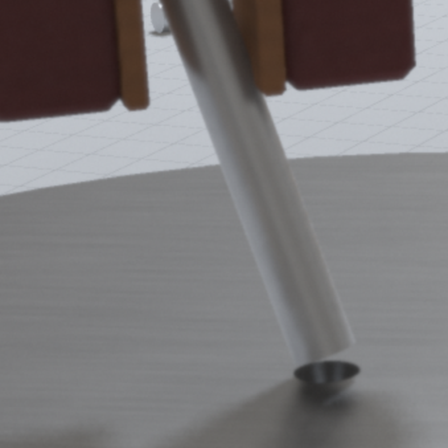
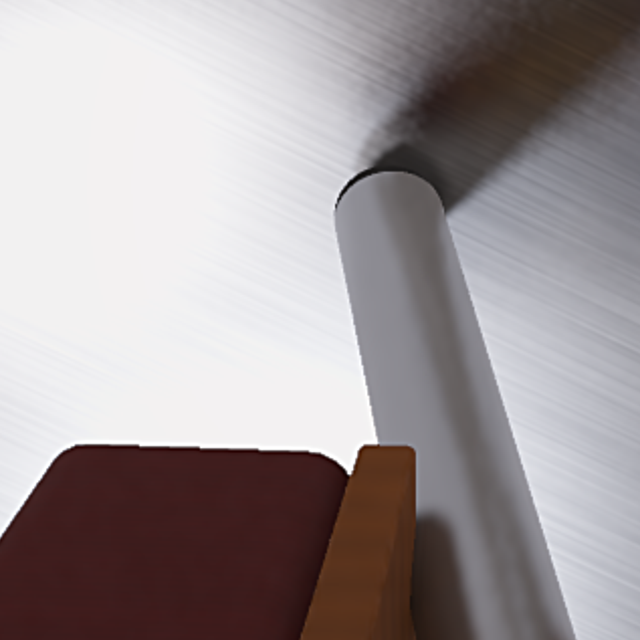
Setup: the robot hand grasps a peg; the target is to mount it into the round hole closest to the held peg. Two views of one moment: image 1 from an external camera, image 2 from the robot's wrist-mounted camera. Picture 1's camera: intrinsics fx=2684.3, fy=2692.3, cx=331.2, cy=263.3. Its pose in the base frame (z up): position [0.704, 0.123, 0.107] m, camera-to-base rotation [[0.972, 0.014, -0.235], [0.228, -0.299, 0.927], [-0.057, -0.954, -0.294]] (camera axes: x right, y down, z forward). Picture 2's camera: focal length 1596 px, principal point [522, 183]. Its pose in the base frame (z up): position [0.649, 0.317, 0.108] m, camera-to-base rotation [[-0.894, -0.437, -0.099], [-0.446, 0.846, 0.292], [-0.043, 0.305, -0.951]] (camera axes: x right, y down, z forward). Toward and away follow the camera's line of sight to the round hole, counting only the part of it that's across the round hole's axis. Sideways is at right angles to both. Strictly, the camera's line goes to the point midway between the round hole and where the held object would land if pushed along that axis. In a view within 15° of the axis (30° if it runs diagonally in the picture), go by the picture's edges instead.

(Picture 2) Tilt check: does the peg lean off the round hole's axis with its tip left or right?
Left

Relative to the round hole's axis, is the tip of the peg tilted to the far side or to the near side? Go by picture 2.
Near side

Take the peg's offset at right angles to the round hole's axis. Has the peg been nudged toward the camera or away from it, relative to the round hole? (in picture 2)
Toward it

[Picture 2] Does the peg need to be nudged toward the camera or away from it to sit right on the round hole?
Away from it
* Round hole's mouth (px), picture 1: [326, 371]
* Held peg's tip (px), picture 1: [324, 353]
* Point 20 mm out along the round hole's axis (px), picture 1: [313, 159]
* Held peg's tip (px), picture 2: [389, 218]
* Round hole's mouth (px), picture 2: [389, 218]
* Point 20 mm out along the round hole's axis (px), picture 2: [332, 370]
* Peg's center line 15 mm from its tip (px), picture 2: [433, 393]
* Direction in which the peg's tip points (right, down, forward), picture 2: [-0.20, -0.51, 0.83]
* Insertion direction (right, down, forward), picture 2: [0.04, -0.30, 0.95]
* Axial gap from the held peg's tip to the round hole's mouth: 2.0 mm
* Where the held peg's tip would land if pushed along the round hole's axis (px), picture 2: [393, 206]
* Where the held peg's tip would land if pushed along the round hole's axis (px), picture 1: [326, 374]

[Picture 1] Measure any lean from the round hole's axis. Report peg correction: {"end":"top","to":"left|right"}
{"end":"top","to":"right"}

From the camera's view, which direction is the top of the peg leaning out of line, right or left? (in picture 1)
Left
